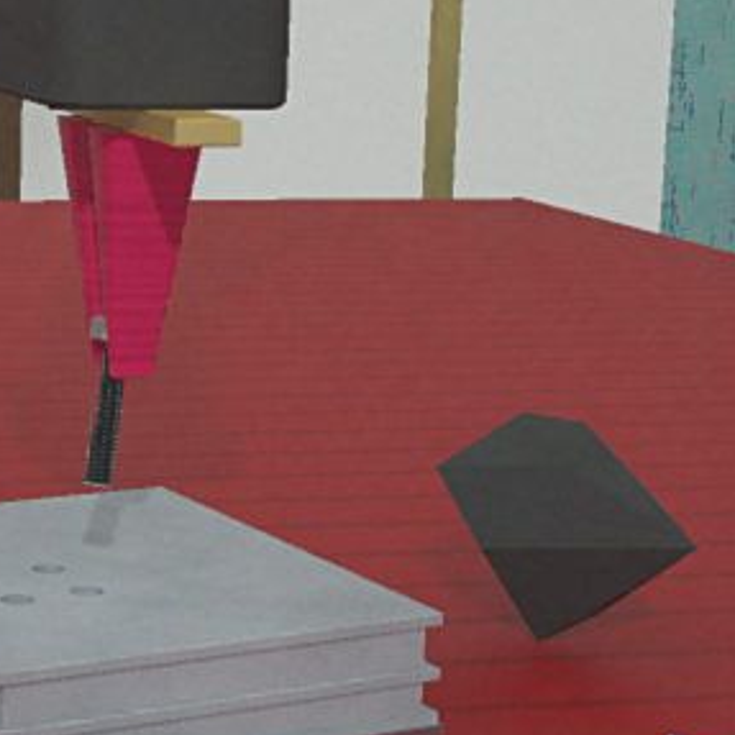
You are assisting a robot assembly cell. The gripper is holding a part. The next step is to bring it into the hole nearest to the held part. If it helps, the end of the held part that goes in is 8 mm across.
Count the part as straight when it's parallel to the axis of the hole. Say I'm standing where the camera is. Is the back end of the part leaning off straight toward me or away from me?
Away
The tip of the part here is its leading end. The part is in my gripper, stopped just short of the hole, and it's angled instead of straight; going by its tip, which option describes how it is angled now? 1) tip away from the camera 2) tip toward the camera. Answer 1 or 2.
2
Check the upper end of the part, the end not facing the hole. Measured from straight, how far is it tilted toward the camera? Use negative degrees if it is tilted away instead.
-9.3°
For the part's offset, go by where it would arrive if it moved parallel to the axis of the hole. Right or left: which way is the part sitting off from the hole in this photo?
right
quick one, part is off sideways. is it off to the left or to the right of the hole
to the right
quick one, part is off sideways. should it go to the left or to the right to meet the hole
to the left
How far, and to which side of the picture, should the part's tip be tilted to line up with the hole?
6.6° to the right
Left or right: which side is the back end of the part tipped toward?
Right
